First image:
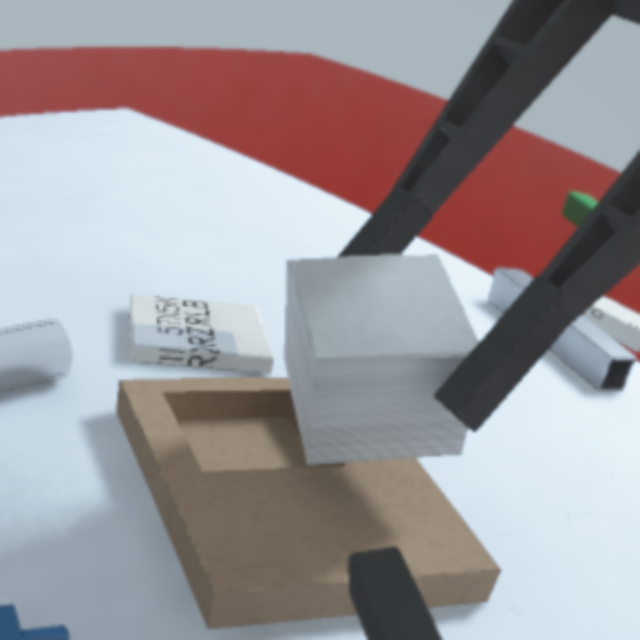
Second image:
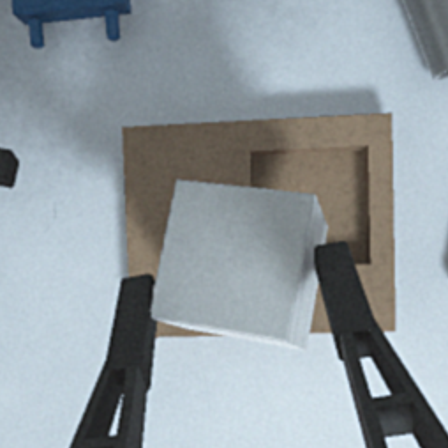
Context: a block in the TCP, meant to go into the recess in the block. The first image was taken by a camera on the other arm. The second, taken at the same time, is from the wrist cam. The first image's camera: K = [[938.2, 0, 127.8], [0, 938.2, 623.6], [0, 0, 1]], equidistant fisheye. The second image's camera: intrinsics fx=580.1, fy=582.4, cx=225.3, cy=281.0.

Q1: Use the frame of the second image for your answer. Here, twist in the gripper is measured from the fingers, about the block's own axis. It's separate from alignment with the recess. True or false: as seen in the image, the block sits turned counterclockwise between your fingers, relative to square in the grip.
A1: False

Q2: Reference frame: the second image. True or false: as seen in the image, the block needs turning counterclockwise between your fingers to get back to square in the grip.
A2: True

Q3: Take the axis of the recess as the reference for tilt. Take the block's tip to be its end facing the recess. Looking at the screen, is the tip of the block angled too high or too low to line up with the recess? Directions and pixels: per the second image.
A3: Too low

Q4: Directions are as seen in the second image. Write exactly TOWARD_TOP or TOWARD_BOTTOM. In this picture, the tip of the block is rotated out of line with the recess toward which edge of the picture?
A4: TOWARD_BOTTOM

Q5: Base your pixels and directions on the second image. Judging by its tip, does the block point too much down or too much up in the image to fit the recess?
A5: down

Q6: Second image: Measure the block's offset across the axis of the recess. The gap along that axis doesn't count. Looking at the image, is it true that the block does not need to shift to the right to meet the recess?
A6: No

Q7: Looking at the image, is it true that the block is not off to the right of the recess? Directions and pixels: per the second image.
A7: Yes

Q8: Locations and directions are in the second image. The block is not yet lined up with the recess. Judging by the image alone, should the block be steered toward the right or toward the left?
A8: Toward the right

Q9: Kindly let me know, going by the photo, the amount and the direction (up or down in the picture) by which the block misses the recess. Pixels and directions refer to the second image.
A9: Down, 22 mm

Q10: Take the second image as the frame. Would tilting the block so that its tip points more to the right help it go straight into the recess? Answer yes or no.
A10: no

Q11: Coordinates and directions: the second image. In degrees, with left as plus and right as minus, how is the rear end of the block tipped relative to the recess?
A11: +11°

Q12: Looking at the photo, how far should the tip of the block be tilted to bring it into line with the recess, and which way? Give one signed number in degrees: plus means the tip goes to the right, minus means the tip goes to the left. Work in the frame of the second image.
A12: -11°

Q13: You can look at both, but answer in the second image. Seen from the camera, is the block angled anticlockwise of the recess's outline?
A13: No

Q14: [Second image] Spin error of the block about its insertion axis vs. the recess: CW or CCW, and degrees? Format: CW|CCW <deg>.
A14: CW 11
